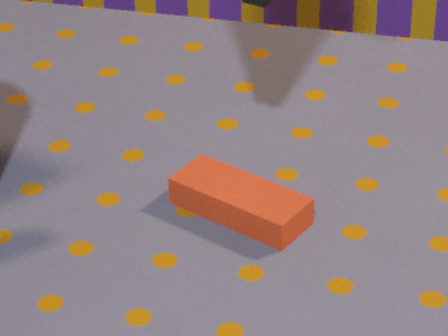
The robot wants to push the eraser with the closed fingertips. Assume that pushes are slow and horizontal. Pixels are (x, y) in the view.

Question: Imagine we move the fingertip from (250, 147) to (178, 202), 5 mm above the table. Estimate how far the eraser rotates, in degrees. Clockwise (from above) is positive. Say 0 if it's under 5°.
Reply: -43
